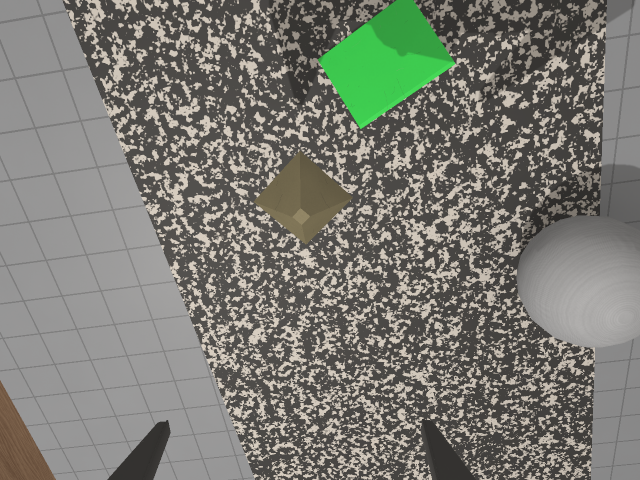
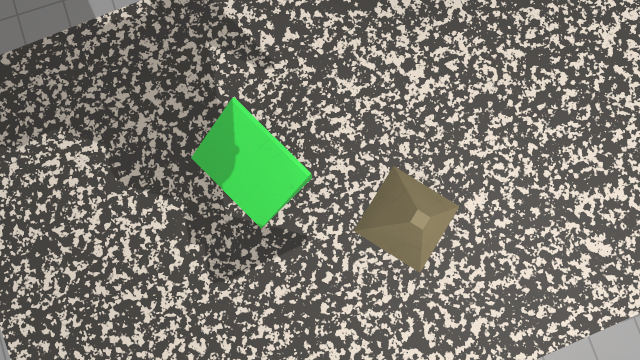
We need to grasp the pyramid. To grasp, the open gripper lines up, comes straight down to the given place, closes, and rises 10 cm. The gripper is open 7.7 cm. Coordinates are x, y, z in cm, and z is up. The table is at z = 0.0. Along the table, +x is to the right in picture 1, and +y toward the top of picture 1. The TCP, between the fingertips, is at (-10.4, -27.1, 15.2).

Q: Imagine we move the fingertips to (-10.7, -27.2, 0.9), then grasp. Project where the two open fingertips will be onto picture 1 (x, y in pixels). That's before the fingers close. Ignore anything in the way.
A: (236, 236) and (368, 235)

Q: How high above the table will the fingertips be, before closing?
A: 0.9 cm

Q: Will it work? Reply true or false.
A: false
